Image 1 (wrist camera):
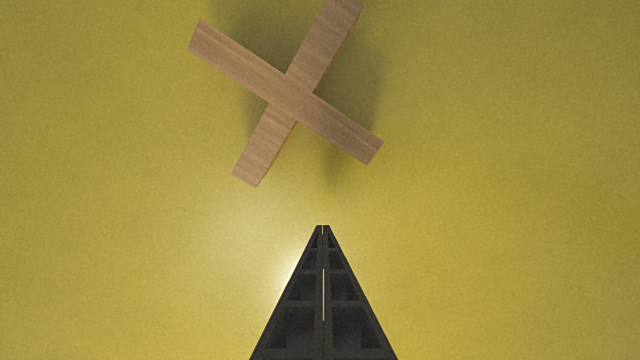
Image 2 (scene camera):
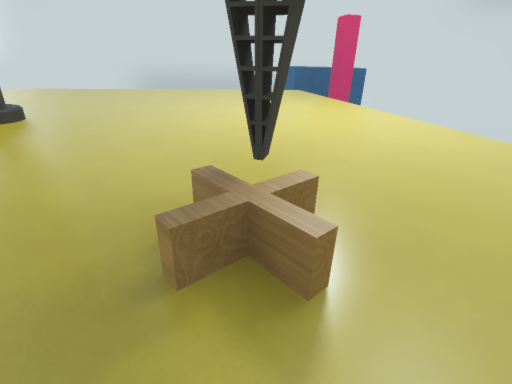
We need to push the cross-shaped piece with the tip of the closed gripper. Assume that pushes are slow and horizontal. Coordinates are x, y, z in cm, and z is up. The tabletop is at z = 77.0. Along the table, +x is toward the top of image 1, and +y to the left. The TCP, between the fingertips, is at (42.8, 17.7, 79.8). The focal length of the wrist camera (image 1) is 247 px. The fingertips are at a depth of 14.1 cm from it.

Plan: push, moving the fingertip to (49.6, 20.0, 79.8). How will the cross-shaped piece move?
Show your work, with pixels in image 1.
The push goes from (322, 238) to (276, 116).
In image 1, it goes mostly up.
The center of mass is at (294, 98).
The push's line passes left of the center of mass.
Pushing up, left of the center of mass, turns it clockwise.
Answer: It slides, and turns clockwise by about 20° (seen from above).
